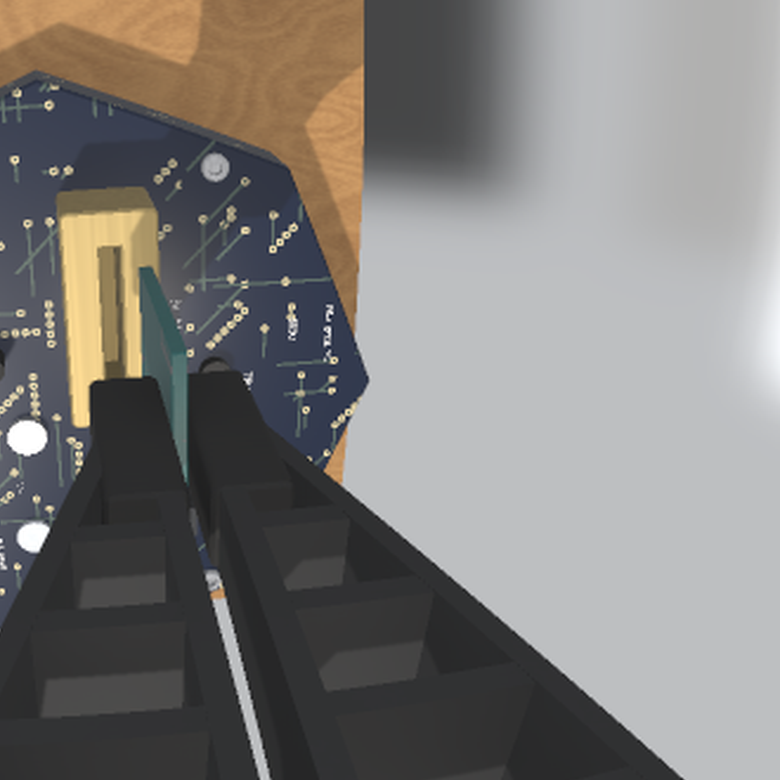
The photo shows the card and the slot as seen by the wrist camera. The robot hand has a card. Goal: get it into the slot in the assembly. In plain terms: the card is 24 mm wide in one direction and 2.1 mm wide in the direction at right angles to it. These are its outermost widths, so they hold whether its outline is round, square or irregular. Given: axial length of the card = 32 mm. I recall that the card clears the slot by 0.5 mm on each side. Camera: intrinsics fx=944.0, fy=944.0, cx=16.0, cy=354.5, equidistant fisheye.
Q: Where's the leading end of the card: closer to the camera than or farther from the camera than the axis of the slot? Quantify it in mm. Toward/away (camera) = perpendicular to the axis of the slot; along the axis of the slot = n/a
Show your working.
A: Leading end at [147, 338], slot at [113, 323]
Gap along the axis ≈ 3.6 mm
Pushed straight in, it lands at [144, 329]
Its miss has a component of 14.0 px farther from the camera
Scale that way ≈ 5.75 px/mm
Offset = 14.0 / 5.75 = 2.4 mm
Answer: farther, 2.4 mm
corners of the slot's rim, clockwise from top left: [100, 249], [120, 248], [125, 392], [107, 394]
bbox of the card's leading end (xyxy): [138, 265, 155, 406]
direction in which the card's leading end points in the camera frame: [-0.01, -0.42, 0.91]
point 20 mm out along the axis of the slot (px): [126, 378]
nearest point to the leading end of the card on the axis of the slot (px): [115, 332]
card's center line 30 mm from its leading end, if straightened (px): [175, 431]
